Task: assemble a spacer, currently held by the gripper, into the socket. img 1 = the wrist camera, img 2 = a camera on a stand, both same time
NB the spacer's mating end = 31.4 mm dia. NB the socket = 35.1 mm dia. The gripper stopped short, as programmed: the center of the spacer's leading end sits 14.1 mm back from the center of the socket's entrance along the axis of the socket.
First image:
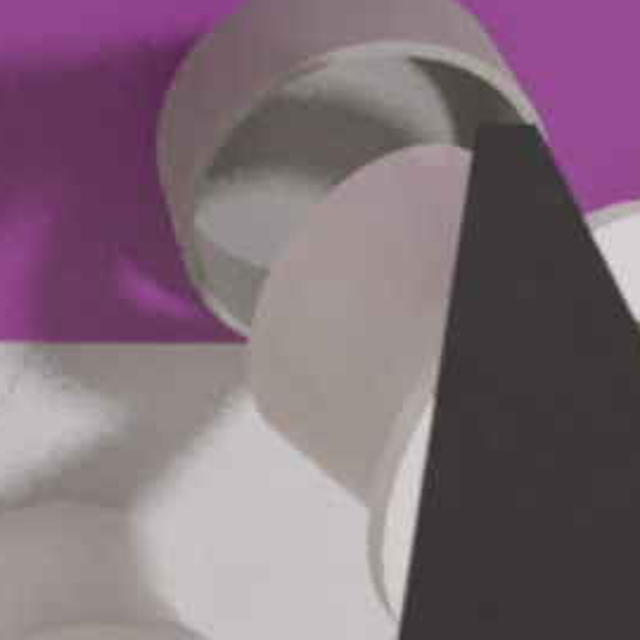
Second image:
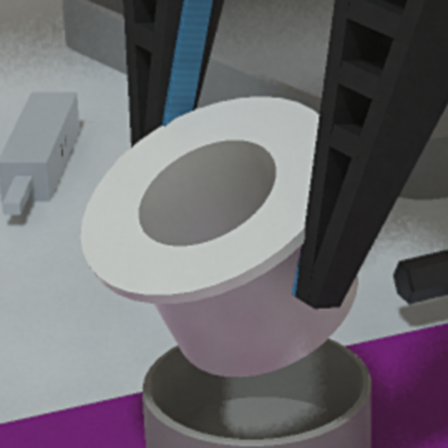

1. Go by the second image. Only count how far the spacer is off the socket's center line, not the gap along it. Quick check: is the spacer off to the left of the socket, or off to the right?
It's off to the right.
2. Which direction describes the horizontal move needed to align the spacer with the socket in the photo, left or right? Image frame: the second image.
Left
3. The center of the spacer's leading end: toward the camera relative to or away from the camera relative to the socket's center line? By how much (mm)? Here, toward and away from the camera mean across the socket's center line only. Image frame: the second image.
Away, 1.1 mm
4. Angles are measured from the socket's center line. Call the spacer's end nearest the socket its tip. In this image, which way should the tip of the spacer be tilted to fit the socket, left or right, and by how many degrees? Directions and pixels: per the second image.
Left, 20 degrees
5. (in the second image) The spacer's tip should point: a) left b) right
a
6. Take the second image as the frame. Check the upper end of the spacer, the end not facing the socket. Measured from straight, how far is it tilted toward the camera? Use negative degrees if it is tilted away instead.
15°
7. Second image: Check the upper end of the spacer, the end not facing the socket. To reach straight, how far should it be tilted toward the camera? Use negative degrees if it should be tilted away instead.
-15°
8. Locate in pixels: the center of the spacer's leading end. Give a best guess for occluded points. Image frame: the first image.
(385, 300)
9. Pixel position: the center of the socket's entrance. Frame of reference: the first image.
(370, 211)
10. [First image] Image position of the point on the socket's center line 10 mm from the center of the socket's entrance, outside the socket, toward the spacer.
(397, 271)
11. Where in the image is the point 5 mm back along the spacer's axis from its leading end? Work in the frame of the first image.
(421, 325)
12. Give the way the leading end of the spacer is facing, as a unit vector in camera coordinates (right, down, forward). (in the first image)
[-0.64, -0.43, 0.63]
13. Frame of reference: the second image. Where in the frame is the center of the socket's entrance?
(256, 381)
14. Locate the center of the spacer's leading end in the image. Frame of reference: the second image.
(265, 302)
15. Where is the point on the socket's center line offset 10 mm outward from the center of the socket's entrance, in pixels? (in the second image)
(254, 328)
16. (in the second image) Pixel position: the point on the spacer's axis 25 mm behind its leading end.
(207, 193)
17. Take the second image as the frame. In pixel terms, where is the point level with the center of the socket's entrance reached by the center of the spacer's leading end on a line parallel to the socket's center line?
(267, 377)
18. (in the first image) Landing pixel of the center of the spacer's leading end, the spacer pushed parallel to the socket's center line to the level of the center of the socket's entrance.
(348, 213)
